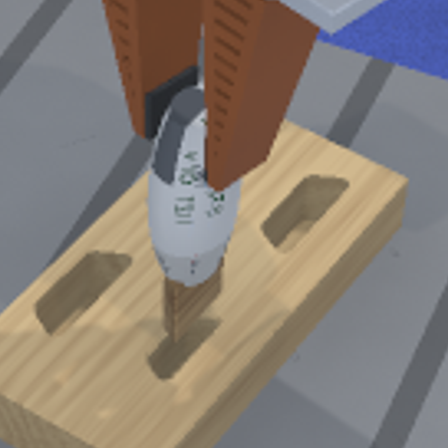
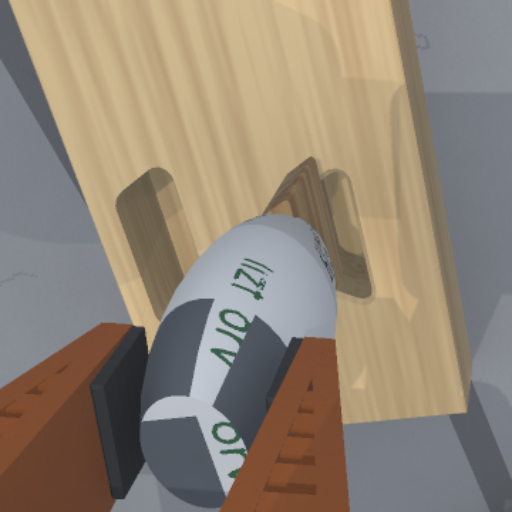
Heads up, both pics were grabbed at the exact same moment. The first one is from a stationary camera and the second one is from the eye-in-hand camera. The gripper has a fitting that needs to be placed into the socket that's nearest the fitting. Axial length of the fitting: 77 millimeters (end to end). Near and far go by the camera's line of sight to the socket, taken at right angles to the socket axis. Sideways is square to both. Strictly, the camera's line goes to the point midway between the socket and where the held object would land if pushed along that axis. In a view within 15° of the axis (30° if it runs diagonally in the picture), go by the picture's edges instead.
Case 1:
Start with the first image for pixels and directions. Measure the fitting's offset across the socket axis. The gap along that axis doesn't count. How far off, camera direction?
6.9 mm too far from the camera.
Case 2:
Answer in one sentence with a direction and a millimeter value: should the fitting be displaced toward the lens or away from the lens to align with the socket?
It should be displaced 6.9 mm toward the lens.
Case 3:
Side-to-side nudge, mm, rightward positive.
-2.2 mm
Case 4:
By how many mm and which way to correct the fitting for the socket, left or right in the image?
2.2 mm left
